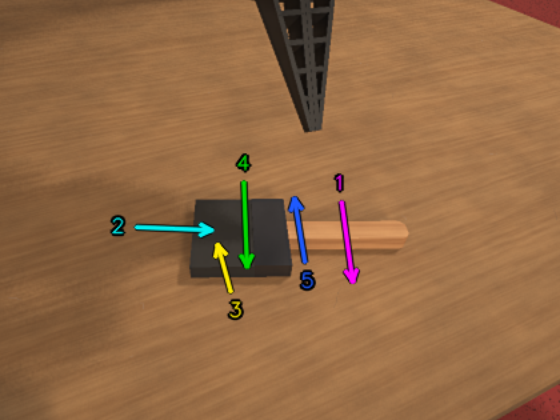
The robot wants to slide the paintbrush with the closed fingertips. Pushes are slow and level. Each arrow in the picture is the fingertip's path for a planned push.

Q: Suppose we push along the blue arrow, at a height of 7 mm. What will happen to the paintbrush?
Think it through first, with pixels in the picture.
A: The push goes from (304, 261) to (294, 198).
In the picture, it goes mostly up.
The center of mass is at (273, 235).
The push's line passes right of the center of mass.
Pushing up, right of the center of mass, turns it counterclockwise.
Answer: It slides, and turns counterclockwise by about 45° (seen from above).
